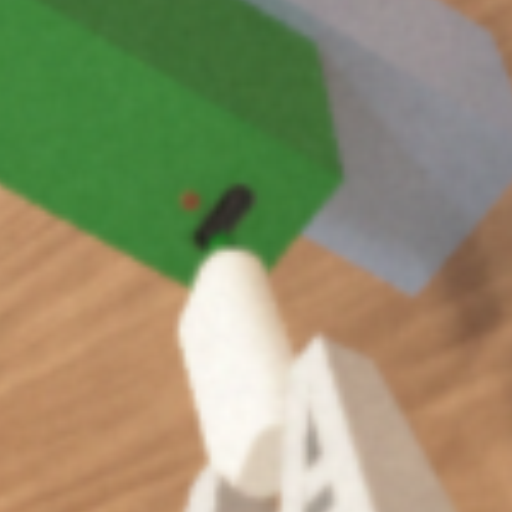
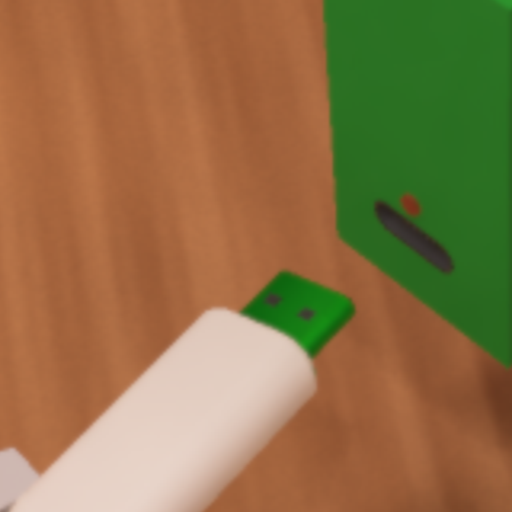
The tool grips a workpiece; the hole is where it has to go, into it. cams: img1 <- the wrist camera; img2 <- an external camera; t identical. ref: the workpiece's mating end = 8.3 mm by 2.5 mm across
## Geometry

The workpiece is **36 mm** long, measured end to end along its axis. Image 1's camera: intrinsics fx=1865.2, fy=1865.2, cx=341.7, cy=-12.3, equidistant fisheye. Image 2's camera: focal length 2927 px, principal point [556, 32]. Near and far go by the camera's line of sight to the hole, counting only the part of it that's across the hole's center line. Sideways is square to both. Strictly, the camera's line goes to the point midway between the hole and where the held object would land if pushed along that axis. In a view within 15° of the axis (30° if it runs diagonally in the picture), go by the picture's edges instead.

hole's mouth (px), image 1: [223, 218]
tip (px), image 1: [212, 268]
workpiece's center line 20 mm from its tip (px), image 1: [240, 367]
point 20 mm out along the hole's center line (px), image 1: [233, 325]
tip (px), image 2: [318, 290]
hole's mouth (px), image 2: [413, 236]
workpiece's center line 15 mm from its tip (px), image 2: [199, 414]
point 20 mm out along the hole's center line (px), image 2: [236, 376]
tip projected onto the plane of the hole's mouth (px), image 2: [408, 220]
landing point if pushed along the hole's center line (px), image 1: [208, 215]
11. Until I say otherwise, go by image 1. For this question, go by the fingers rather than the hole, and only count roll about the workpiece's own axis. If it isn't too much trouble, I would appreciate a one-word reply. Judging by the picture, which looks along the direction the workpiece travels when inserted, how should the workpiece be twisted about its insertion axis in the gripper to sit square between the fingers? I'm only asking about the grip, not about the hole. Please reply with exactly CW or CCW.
CW
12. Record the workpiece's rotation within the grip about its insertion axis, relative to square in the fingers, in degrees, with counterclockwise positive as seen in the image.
+9°
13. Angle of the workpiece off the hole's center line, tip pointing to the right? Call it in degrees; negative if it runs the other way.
-6
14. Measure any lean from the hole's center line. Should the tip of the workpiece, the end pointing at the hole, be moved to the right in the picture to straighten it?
Yes
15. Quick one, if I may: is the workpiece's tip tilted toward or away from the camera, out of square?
Away
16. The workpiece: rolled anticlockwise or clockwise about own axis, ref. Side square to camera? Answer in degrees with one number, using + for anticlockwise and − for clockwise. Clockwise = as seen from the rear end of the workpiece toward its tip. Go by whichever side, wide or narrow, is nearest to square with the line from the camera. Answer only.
-35
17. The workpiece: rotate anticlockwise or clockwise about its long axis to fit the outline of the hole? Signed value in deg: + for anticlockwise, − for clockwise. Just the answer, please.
-13
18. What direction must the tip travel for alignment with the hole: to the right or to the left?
right
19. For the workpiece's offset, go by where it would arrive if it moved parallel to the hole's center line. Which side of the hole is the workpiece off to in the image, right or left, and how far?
Left, 2 mm
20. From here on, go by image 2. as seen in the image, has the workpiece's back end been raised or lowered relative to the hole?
it's been lowered.
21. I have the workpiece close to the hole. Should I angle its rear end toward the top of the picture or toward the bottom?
Top
